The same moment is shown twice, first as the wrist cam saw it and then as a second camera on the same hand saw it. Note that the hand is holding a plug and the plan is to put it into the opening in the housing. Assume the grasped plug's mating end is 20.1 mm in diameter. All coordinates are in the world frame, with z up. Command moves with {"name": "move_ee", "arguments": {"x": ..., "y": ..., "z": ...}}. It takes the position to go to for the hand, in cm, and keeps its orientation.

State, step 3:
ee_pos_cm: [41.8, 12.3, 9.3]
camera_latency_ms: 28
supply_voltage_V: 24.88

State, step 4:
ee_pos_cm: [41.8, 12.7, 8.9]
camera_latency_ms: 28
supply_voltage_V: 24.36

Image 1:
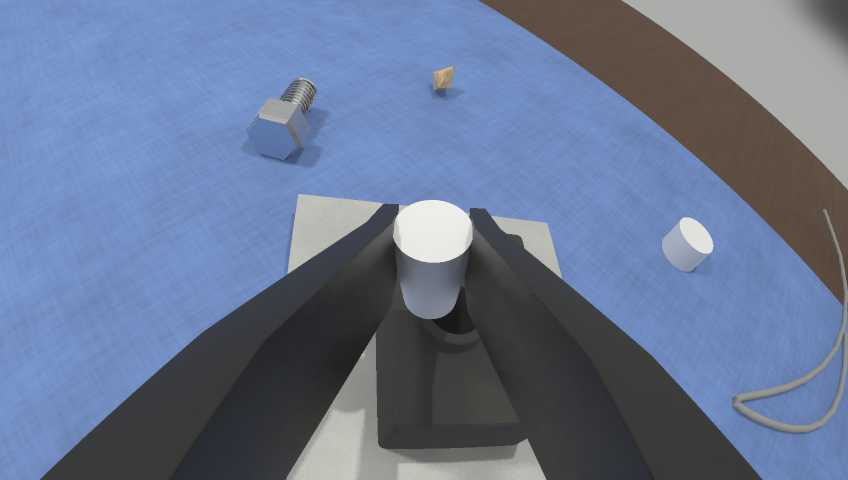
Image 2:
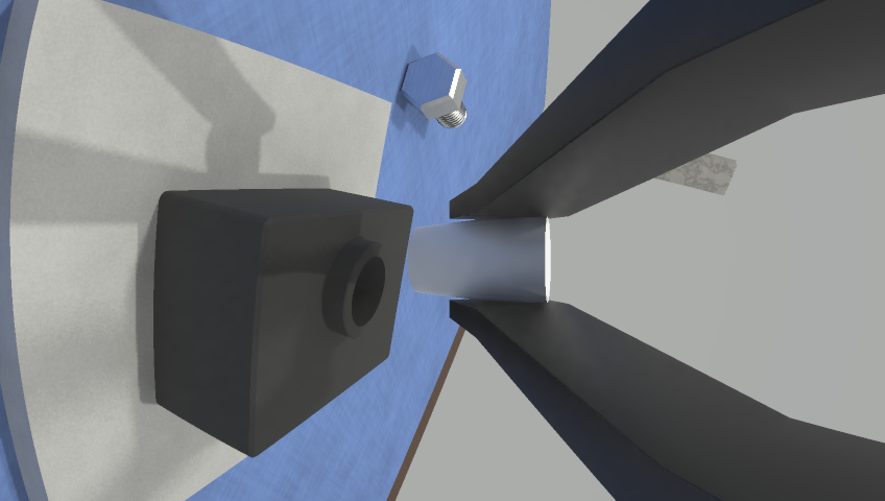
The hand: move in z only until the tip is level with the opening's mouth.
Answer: {"name": "move_ee", "arguments": {"x": 41.8, "y": 12.7, "z": 7.5}}

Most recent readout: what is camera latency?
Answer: 28 ms

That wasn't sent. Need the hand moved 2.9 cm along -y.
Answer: {"name": "move_ee", "arguments": {"x": 41.8, "y": 9.8, "z": 8.9}}
